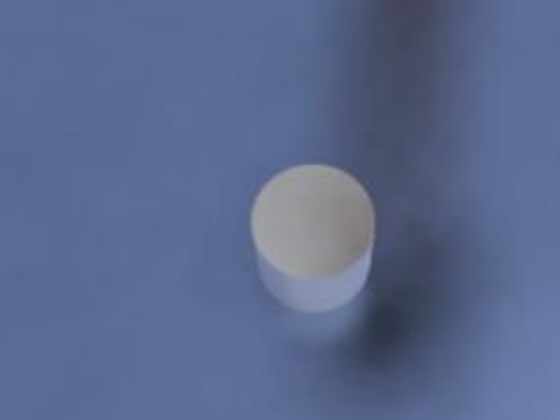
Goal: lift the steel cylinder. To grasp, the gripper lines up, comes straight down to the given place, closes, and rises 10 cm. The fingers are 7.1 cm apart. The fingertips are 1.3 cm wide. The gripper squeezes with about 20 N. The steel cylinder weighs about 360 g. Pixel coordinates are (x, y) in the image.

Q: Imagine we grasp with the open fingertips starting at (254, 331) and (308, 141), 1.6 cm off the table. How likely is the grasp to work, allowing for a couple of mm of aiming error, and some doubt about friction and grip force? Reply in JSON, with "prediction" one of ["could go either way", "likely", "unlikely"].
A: {"prediction": "likely"}
